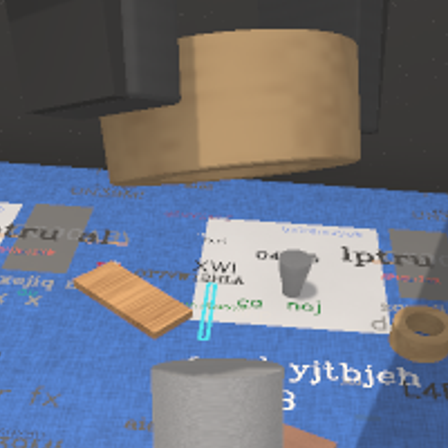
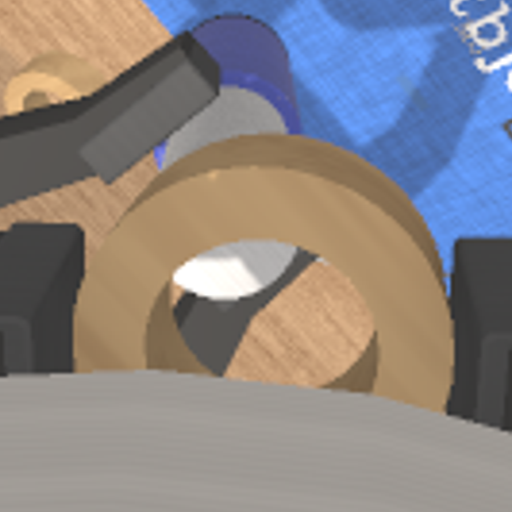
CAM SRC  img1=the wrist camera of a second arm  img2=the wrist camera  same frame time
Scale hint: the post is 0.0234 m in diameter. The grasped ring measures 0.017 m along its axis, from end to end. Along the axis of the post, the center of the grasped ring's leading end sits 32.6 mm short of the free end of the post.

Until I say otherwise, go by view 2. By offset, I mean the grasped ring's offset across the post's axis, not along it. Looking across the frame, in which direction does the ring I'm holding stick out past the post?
To the right.

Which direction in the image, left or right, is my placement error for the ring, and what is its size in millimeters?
Right, 7.0 mm

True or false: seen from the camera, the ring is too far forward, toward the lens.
True
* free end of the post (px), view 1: (217, 367)
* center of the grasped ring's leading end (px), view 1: (235, 173)
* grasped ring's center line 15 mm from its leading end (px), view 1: (226, 75)
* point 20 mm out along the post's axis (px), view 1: (216, 248)
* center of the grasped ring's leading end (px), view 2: (274, 298)
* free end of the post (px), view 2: (224, 227)
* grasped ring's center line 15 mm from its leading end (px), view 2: (262, 346)
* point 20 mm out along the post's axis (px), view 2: (221, 275)
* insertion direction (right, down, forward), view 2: [-0.05, -0.24, 0.97]
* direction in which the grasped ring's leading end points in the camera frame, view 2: [0.07, -0.22, 0.97]
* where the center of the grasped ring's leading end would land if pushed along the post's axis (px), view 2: (269, 216)
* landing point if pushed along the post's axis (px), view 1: (235, 361)
